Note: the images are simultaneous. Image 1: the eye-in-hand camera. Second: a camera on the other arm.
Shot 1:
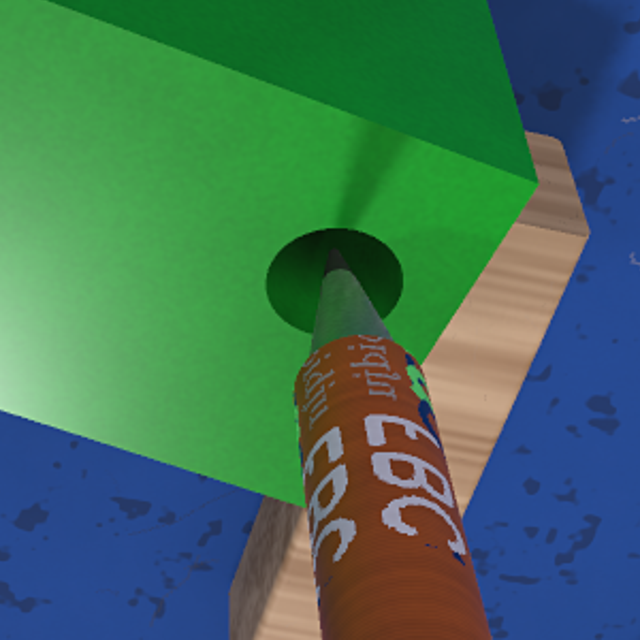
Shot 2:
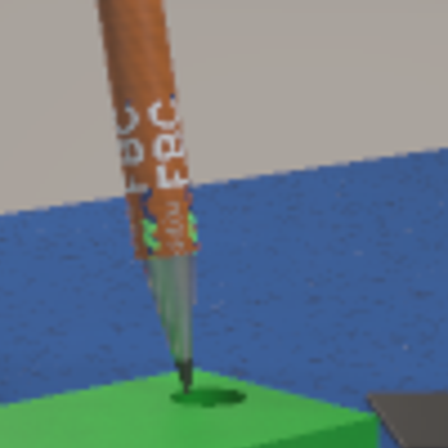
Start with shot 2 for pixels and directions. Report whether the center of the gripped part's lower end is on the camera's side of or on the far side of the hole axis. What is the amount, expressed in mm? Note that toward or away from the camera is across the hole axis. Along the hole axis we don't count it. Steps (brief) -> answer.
Shot 2: leading end at (188, 393), hole at (208, 397)
Shot 1: leading end at (333, 254), hole at (334, 283)
Let g be the gap along the axis, d the offset away from shot 2's camera, and s the offset to the right in shot 2
s ≈ -3.4 mm
In shot 2 it looks 0.6 mm out along the axis: 0.97 g + 0.24 d = 0.6
In shot 1 it looks 0.2 mm across the axis (right is positive): 0.95 d + 0.33 s = 0.2
Solving: g = 0.3 mm, d = 1.4 mm
Final answer: far side, 1.4 mm

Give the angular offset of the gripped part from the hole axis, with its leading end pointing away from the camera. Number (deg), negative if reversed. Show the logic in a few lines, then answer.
If it were straight, the gripped part would be seen about 76° from end-on
It's seen about 82° from end-on
Its rear end leans 82 - 76 = 6° away from the camera, so its leading end points towards the camera
Final answer: -6

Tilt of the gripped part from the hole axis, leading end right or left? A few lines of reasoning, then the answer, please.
Leading end at (188, 393)
50 mm back along its center line: (143, 91)
If it were straight, that would be at (187, 89)
The difference has a component of 45.0 px left
At about 6.24 px/mm, that's 45.0 / 6.24 = 7.2 mm
Its rear end leans asin(7.2 / 50) = 8° that way, so its leading end points right
Final answer: right
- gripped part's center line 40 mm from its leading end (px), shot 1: (384, 525)
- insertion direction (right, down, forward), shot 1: [0.01, -0.49, 0.87]
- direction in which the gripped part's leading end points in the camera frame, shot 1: [-0.01, -0.34, 0.94]
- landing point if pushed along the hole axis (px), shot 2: (188, 395)
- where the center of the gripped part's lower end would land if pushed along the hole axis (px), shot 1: (333, 252)

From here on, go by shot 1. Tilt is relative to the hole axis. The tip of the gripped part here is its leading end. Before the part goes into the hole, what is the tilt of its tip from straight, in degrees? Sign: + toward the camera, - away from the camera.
-10°

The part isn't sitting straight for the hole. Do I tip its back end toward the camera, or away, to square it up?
Away
